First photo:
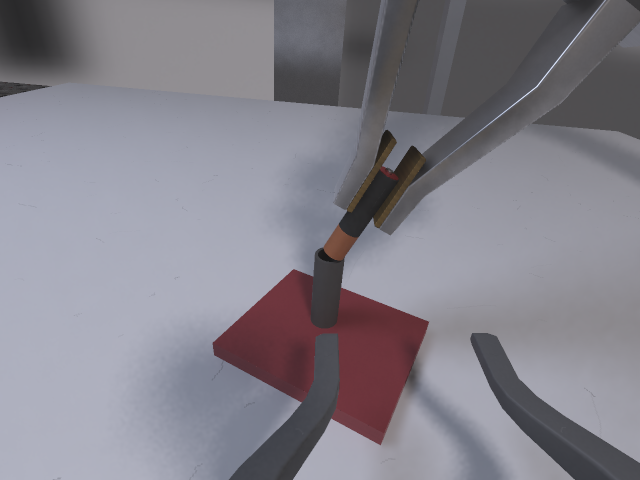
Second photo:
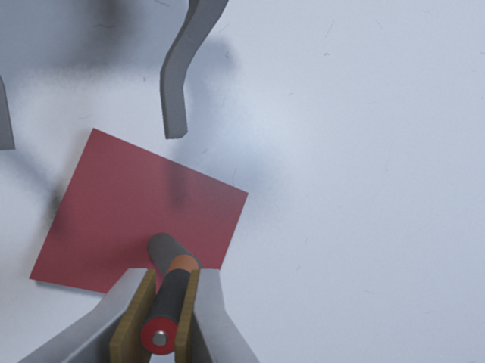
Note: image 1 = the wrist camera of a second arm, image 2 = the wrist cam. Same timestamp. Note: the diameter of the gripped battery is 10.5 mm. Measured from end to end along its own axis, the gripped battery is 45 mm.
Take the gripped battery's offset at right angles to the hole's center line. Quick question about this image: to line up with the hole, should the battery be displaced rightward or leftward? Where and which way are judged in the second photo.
It should be displaced rightward.
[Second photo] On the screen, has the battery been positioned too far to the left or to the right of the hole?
It has been positioned too far to the left.
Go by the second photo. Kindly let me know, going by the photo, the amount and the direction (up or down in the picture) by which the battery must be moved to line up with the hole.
Down, 4 mm
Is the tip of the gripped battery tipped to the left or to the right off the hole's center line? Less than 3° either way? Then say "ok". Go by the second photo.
Right
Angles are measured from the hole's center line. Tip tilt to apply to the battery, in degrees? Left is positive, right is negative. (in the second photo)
+25°
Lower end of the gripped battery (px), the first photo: (333, 252)
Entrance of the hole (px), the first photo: (329, 255)
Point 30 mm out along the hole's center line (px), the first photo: (335, 196)
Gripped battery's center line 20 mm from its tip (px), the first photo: (356, 219)
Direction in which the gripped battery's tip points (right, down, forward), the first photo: [-0.49, 0.74, 0.46]
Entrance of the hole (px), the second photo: (185, 272)
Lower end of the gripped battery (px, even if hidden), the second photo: (184, 267)
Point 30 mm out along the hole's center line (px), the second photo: (215, 305)
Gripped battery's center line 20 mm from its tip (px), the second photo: (176, 291)
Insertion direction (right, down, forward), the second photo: [-0.46, -0.09, 0.88]
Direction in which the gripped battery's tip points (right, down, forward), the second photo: [-0.04, -0.11, 0.99]
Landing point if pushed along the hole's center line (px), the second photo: (181, 264)
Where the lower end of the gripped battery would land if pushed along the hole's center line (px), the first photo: (332, 259)
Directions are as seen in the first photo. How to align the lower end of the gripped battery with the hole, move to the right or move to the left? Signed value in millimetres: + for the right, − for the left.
-1
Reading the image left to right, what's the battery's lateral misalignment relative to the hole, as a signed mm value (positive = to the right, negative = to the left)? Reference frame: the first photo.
+1 mm
